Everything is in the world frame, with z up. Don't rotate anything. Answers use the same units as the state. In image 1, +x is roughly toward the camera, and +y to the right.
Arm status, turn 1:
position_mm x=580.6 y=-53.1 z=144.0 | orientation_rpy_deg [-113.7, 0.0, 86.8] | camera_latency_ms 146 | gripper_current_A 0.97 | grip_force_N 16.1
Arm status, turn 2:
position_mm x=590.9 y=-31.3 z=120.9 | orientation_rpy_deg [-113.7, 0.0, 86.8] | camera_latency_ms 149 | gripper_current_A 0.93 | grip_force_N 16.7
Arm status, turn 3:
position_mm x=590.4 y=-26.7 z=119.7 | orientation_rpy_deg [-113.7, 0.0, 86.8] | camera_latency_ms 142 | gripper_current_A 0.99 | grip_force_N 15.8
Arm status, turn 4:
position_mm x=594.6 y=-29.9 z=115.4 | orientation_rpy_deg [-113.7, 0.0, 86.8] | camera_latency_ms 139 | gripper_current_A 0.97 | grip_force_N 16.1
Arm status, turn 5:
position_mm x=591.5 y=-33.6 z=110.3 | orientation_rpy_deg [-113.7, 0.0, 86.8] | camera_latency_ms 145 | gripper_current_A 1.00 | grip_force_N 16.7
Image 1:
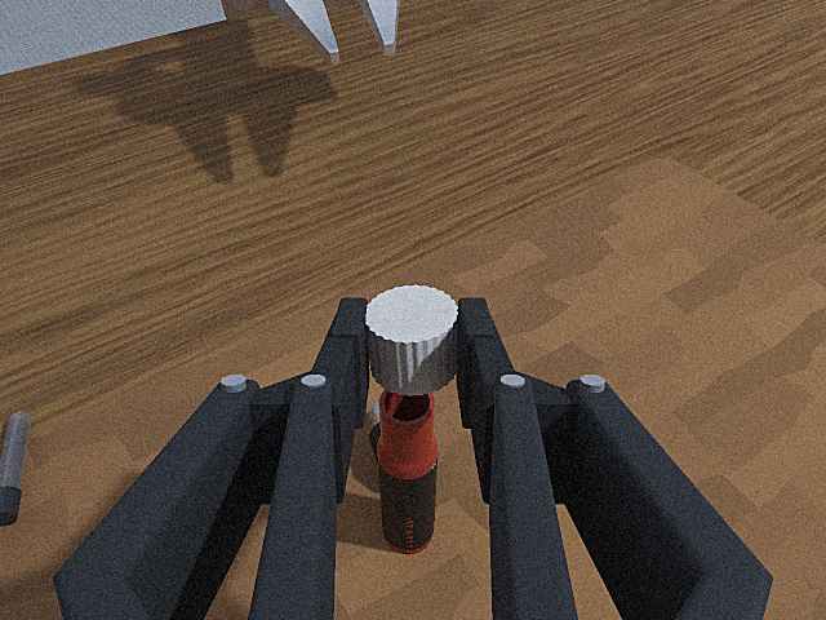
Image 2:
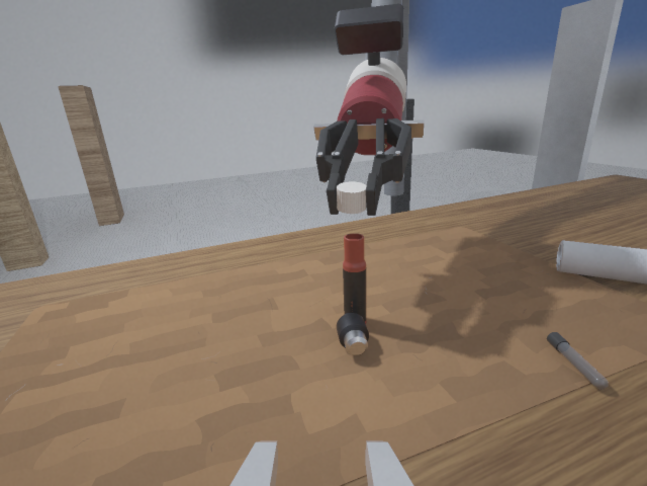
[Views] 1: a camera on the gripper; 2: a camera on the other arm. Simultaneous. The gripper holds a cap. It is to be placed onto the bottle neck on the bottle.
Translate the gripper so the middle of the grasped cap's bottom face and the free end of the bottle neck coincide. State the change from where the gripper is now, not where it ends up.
x=-4.9 y=-2.0 z=-23.0
